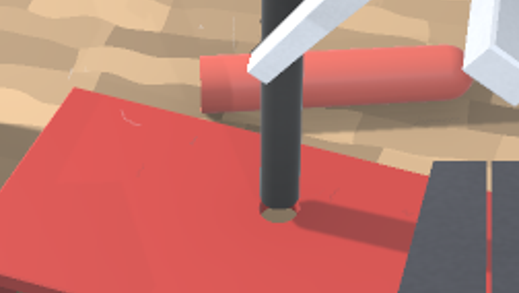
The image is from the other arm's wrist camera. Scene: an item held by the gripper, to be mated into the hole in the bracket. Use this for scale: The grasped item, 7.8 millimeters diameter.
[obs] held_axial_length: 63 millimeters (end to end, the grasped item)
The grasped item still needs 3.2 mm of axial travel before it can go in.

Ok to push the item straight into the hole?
Yes. It's lined up and straight, so guide it straight in.
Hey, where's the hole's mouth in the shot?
(279, 207)
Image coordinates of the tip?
(279, 196)
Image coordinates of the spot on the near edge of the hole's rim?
(278, 223)
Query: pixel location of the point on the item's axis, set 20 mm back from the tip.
(281, 123)
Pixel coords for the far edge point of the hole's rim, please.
(279, 192)
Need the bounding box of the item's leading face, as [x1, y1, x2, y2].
[262, 183, 297, 209]
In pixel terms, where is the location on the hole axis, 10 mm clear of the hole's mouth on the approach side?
(279, 172)
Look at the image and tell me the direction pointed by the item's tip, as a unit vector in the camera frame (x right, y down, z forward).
[-0.10, 0.80, 0.59]
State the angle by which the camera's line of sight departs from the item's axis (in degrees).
42.7
